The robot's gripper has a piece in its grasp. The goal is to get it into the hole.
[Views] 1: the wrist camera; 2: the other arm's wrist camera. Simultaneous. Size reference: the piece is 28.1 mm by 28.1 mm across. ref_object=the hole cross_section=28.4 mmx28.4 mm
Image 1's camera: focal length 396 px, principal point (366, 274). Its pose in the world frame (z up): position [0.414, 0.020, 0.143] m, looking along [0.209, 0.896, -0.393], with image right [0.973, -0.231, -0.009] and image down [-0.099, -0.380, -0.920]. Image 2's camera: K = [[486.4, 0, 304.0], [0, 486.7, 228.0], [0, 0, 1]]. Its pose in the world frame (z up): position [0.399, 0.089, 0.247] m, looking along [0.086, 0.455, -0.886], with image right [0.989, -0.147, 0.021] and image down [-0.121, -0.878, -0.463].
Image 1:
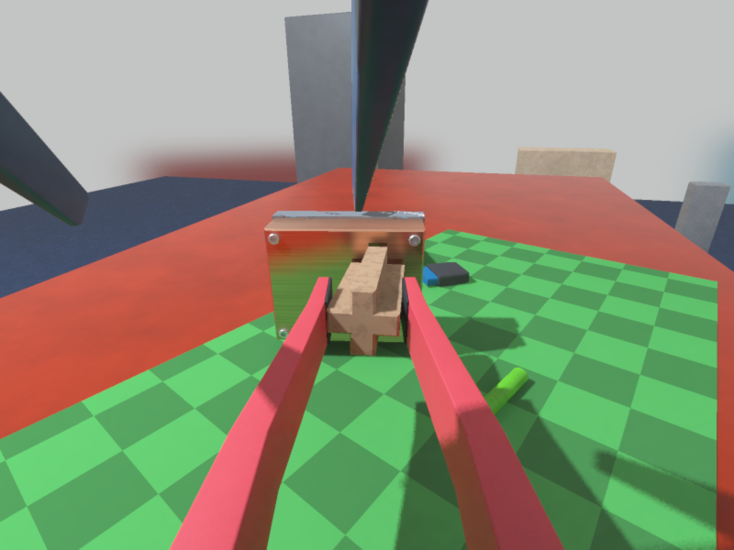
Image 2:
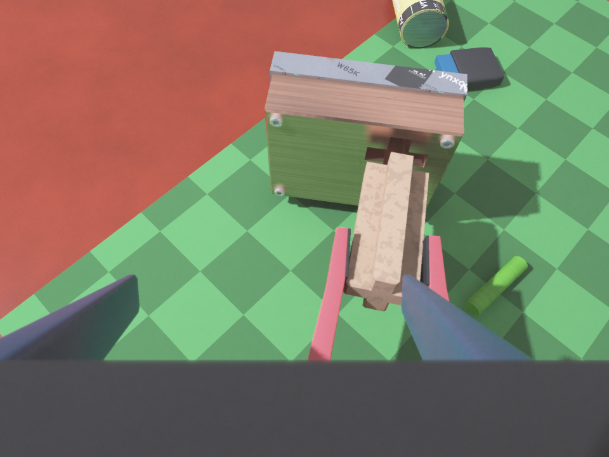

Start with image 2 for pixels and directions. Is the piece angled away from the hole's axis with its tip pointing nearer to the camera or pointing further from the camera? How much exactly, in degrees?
5° further

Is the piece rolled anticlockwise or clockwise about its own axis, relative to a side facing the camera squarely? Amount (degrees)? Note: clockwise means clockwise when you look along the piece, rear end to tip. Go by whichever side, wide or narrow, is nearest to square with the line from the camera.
7° clockwise

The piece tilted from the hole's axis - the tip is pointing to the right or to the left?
Right

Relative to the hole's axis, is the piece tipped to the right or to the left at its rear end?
Left

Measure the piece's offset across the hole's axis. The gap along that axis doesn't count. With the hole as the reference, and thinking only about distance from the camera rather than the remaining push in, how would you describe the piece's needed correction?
Further from the camera

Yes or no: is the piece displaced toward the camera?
Yes
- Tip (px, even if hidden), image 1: (377, 271)
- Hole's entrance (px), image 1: (377, 267)
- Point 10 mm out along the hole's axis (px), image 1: (376, 274)
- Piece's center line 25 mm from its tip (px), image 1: (372, 288)
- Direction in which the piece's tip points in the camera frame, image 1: [0.12, -0.32, 0.94]
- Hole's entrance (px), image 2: (395, 157)
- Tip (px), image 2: (395, 172)
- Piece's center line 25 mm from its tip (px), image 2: (390, 216)
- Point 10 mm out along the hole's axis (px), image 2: (394, 174)
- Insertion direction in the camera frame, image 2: [0.14, -0.88, 0.46]
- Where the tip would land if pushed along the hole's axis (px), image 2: (396, 156)
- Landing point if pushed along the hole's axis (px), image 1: (378, 265)

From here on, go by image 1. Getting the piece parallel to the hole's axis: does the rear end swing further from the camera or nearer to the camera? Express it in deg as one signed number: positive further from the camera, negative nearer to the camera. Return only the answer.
4
